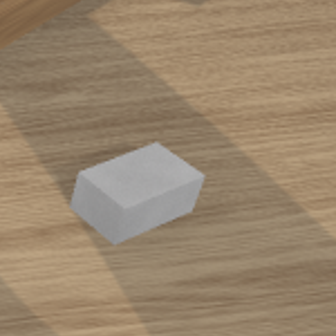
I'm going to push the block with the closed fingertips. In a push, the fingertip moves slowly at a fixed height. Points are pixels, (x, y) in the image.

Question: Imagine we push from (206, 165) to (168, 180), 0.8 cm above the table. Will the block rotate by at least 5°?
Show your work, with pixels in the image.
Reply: In the image, it goes mostly left.
The center of mass is at (136, 191).
The push's line passes through the center of mass.
Pushing left, through the center of mass, slides it with almost no turn.
Answer: No
